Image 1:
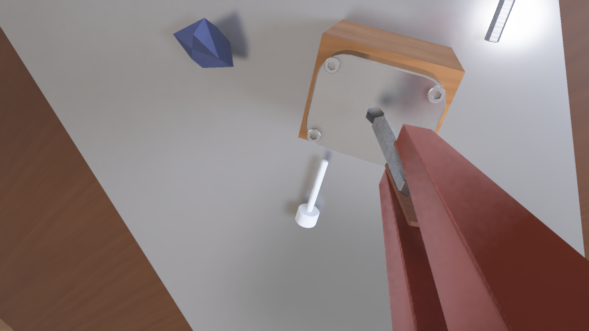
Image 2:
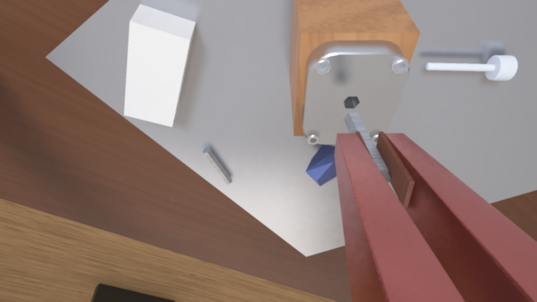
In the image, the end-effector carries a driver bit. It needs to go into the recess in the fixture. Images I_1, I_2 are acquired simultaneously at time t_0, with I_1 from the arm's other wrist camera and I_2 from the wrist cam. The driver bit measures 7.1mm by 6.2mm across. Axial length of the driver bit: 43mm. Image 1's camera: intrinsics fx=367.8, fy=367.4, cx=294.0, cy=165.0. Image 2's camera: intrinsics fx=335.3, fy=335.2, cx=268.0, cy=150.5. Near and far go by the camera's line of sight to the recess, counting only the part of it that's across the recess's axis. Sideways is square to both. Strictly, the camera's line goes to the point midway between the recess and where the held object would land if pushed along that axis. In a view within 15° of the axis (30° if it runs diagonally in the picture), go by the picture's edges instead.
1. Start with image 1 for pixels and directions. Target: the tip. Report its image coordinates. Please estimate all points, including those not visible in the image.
(380, 123)
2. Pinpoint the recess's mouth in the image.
(374, 115)
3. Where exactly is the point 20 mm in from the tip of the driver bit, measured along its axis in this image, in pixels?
(392, 148)
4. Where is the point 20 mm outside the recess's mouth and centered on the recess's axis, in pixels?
(370, 133)
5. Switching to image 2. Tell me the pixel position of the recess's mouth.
(351, 102)
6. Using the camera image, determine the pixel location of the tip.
(351, 118)
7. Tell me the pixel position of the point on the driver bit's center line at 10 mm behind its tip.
(357, 129)
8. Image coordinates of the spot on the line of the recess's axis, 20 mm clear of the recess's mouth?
(359, 133)
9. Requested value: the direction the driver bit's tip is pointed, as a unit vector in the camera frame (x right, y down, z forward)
[0.00, -0.52, 0.86]
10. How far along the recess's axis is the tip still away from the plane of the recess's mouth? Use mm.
14.1 mm
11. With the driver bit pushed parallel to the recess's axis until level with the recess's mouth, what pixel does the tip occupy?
(346, 97)
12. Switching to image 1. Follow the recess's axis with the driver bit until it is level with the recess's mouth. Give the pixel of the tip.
(383, 111)
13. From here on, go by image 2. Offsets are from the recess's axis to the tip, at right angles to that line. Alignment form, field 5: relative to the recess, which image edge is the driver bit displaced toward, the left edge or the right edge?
Left edge
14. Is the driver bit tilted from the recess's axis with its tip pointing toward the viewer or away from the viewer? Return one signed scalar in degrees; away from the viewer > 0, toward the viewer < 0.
+14.8
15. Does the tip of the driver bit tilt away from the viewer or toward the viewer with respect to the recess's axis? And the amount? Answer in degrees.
14.8 degrees away
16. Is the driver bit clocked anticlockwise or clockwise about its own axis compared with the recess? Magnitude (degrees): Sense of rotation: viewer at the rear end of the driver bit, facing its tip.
0.4 degrees clockwise
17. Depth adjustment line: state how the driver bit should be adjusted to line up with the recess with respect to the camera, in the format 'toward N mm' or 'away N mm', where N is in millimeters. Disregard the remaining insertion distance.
away 3.4 mm
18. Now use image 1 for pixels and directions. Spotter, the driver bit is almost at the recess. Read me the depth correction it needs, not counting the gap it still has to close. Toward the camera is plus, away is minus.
-2.3 mm
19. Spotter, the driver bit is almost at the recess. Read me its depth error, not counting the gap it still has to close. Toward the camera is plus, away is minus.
+2.3 mm
